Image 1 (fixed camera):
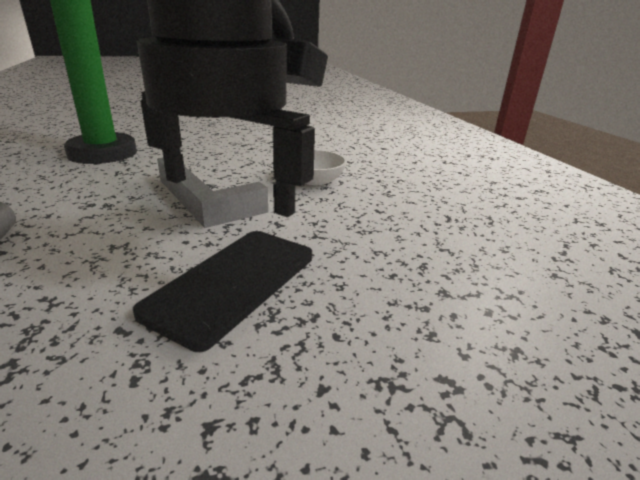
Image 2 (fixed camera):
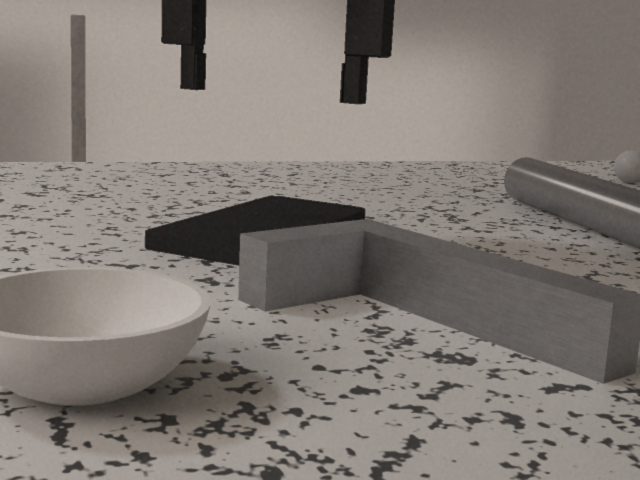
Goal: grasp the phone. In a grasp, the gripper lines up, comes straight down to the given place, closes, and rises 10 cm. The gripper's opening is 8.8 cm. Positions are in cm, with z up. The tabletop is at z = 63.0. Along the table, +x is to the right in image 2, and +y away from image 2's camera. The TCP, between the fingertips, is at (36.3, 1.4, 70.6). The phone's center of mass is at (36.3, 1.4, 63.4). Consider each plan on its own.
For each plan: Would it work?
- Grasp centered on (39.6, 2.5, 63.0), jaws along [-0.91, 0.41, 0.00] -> No.
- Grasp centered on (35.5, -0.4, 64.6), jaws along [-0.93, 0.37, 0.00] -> No.
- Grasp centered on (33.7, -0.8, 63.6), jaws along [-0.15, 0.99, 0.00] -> No.
